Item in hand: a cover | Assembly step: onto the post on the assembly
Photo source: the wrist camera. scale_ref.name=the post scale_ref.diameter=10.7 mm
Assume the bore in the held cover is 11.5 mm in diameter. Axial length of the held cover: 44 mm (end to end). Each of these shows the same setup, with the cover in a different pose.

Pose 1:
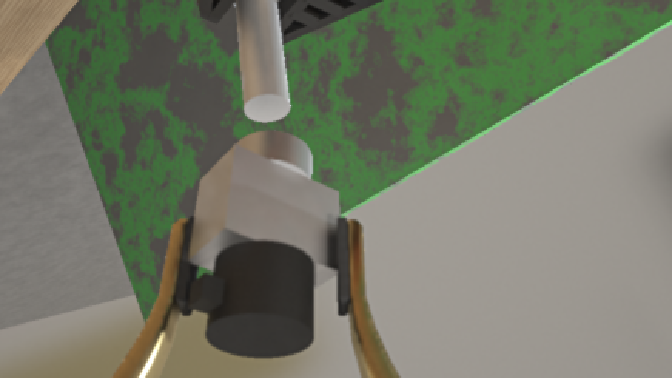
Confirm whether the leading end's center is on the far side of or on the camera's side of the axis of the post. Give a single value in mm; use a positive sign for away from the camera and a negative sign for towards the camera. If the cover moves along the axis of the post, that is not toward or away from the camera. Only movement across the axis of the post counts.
5
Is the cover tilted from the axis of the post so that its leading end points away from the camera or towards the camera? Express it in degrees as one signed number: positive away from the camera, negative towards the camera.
8
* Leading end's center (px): (272, 156)
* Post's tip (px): (267, 108)
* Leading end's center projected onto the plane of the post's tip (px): (269, 121)
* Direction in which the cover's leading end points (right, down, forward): [-0.01, -0.77, 0.63]
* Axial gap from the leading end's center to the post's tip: 10 mm

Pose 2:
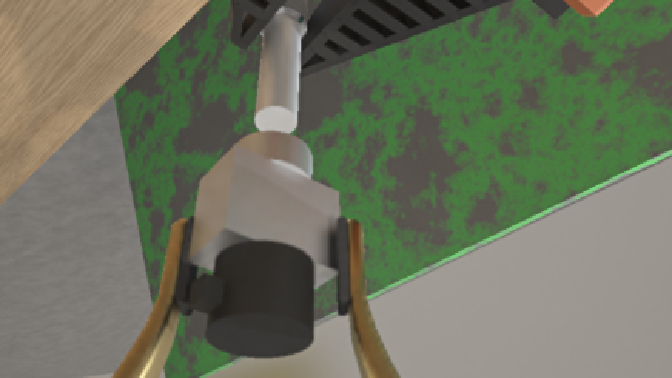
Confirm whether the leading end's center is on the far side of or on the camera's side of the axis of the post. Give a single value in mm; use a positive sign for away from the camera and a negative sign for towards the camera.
-4
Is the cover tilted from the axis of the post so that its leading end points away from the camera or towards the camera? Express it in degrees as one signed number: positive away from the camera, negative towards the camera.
0
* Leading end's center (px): (272, 156)
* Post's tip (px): (276, 121)
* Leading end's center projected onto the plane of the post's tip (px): (276, 110)
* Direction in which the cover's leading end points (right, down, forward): [-0.01, -0.77, 0.63]
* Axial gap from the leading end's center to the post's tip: 15 mm

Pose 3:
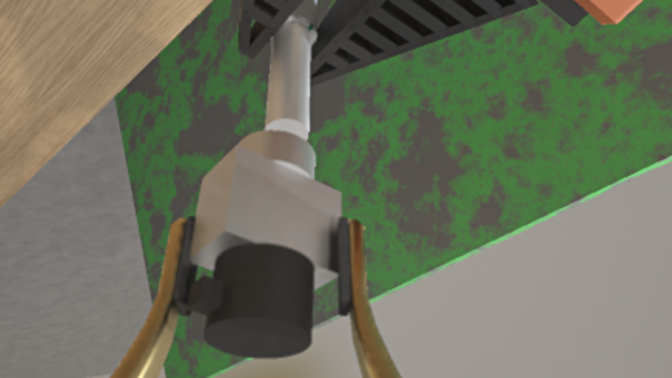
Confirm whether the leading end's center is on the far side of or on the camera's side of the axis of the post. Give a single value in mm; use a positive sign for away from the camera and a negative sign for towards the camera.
-3
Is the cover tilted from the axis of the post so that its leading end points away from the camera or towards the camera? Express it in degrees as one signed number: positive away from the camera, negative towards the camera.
-2
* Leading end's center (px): (275, 154)
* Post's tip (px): (286, 134)
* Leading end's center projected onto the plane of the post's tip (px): (277, 126)
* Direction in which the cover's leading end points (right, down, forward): [0.02, -0.79, 0.61]
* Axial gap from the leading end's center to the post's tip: 9 mm

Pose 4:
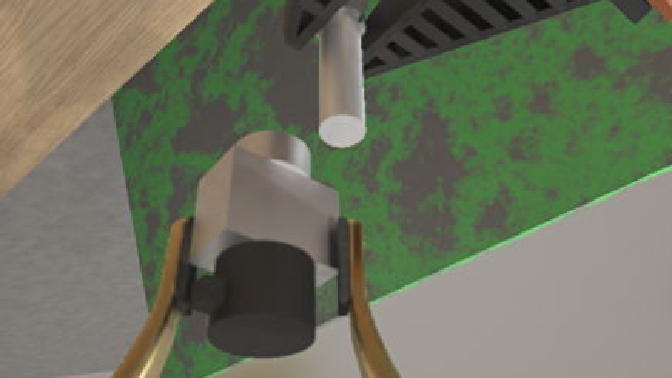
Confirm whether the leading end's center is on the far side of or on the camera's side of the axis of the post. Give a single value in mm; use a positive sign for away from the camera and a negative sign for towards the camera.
6
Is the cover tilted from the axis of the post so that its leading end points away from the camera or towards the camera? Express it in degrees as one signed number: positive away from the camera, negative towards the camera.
0
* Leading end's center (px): (271, 156)
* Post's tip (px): (342, 131)
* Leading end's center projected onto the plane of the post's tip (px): (272, 146)
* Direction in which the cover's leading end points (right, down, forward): [-0.02, -0.77, 0.63]
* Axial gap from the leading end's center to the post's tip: 3 mm

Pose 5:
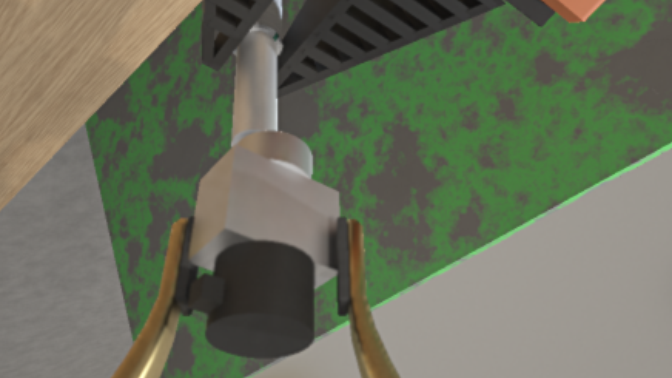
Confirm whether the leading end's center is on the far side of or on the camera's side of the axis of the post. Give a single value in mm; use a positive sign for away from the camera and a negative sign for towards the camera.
0
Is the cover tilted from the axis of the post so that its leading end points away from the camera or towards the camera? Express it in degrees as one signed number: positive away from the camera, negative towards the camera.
-2
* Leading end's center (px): (272, 156)
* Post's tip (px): (254, 145)
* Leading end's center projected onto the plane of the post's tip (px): (272, 144)
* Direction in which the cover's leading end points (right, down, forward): [-0.01, -0.77, 0.63]
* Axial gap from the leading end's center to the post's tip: 4 mm

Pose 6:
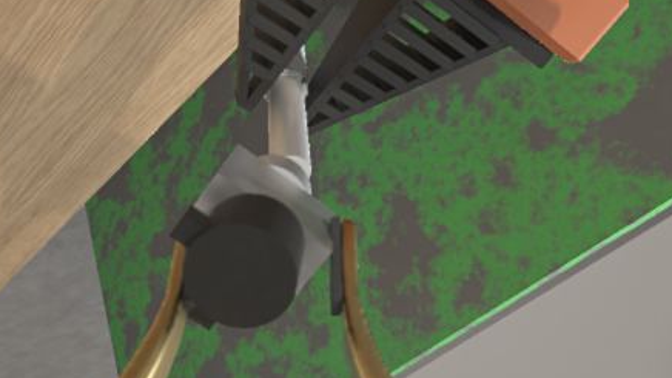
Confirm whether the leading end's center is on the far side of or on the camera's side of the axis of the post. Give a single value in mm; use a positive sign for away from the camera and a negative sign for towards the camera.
-2
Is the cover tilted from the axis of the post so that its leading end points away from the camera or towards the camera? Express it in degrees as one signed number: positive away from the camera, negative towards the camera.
23
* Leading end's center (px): (273, 190)
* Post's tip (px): (290, 171)
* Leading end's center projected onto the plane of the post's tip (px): (273, 165)
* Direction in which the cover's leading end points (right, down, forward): [0.04, -0.31, 0.95]
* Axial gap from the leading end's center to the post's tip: 9 mm

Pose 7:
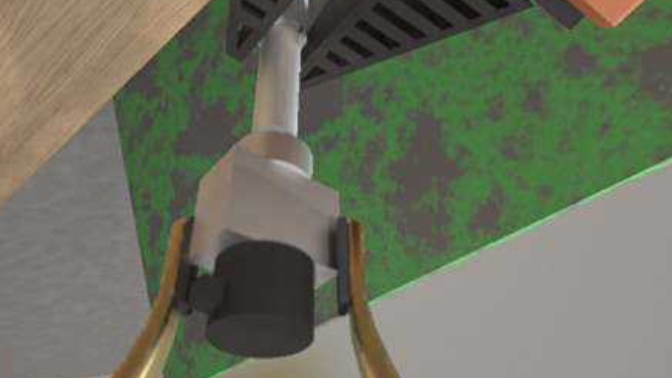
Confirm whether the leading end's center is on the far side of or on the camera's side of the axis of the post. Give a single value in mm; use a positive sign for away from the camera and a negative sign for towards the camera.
0
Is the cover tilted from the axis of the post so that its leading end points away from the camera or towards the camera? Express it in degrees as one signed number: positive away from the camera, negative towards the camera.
0
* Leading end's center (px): (272, 156)
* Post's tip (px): (273, 140)
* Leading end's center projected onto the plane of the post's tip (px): (273, 140)
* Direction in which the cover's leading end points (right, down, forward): [-0.01, -0.77, 0.63]
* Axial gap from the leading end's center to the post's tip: 5 mm
